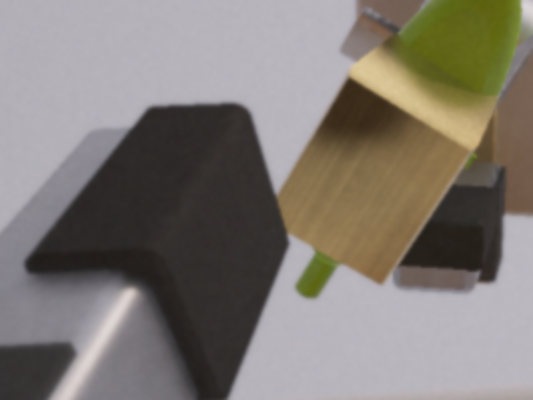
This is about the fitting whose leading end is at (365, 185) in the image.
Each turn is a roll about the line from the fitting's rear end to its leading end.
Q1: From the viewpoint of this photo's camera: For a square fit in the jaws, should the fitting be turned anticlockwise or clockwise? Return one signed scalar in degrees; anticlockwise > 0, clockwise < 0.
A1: 30

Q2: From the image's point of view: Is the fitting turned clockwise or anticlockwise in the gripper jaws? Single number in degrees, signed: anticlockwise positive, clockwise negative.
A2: -30

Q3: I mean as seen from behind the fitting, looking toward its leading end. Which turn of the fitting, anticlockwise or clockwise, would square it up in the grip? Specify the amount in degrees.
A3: clockwise, 30°

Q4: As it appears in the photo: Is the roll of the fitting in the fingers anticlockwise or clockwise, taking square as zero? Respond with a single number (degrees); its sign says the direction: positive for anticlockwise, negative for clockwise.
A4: -30
